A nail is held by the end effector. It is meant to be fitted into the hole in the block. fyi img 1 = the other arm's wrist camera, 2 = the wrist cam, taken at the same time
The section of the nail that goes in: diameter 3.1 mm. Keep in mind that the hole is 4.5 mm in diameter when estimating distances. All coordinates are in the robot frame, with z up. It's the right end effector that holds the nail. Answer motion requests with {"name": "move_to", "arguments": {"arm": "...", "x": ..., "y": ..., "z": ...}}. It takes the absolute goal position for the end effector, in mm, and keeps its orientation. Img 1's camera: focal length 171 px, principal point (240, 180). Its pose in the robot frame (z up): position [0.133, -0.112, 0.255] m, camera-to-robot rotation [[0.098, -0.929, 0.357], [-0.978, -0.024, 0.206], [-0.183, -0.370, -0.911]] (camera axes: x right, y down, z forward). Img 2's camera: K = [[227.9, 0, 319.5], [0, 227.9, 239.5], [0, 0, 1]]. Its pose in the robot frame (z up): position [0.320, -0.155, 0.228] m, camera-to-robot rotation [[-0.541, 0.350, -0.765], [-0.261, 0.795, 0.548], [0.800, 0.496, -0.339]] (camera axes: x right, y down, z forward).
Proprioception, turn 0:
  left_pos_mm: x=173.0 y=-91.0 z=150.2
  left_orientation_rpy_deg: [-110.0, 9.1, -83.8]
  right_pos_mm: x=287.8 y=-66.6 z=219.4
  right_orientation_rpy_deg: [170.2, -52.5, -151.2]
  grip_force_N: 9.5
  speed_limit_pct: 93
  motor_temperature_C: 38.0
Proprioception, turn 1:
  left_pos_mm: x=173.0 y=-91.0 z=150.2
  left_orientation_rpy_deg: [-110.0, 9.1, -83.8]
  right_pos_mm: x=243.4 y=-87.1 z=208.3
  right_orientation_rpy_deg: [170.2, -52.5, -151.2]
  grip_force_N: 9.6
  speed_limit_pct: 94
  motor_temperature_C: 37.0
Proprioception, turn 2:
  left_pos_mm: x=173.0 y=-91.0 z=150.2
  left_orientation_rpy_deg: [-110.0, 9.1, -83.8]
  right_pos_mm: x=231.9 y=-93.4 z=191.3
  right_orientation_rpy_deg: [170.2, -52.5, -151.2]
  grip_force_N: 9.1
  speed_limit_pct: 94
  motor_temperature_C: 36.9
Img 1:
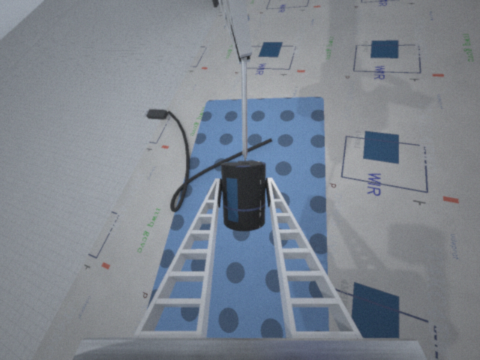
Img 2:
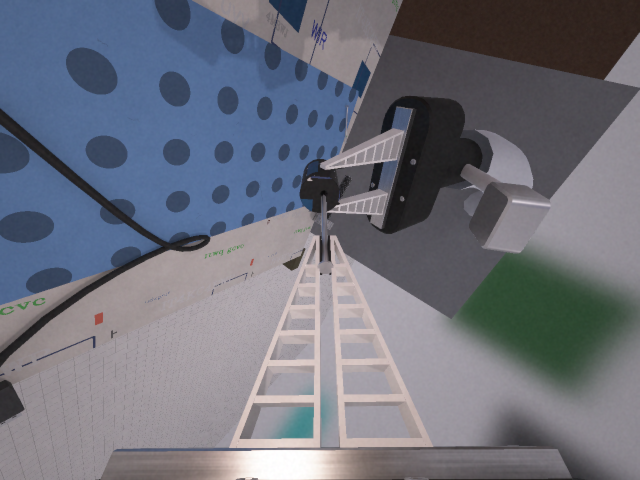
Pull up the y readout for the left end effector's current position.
-91.0

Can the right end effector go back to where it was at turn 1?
{"name": "move_to", "arguments": {"arm": "right", "x": 243.4, "y": -87.1, "z": 208.3}}

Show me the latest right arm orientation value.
[170.2, -52.5, -151.2]

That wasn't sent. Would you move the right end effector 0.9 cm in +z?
{"name": "move_to", "arguments": {"arm": "right", "x": 231.9, "y": -93.4, "z": 200.3}}
